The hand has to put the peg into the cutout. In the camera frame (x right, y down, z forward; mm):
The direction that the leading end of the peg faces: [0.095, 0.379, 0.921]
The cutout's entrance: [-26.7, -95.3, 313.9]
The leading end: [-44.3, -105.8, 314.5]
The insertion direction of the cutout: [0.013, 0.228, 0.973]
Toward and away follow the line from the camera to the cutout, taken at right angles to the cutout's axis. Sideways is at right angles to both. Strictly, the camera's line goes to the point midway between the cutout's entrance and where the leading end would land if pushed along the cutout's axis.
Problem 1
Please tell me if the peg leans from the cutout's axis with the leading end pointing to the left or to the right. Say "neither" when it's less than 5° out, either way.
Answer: neither
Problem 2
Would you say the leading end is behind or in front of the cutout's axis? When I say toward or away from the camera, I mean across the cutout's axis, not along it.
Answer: Behind
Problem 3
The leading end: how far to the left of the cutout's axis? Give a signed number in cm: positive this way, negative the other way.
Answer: +1.48
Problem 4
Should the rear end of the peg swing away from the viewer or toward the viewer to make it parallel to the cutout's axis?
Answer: Toward
